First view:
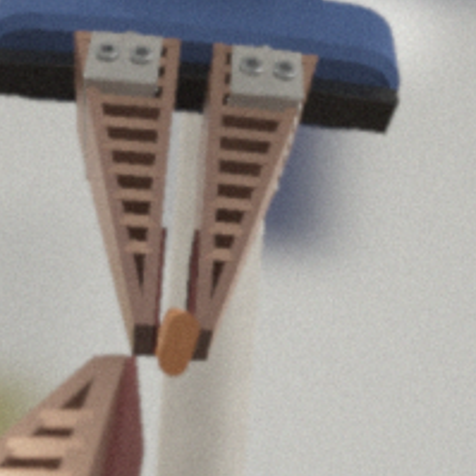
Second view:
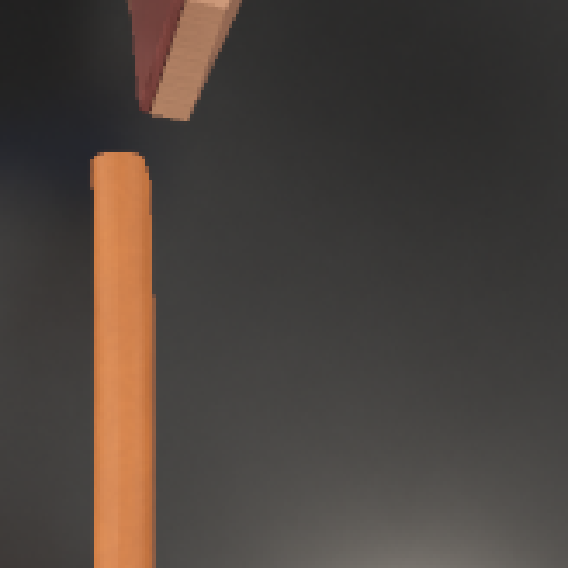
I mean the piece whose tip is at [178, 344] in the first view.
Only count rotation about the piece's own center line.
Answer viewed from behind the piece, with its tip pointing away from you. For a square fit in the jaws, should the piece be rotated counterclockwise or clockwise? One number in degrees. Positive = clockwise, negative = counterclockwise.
13.8
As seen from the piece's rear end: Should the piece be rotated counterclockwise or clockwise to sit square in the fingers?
clockwise
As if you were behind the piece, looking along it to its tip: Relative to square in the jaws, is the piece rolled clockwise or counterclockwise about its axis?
counterclockwise
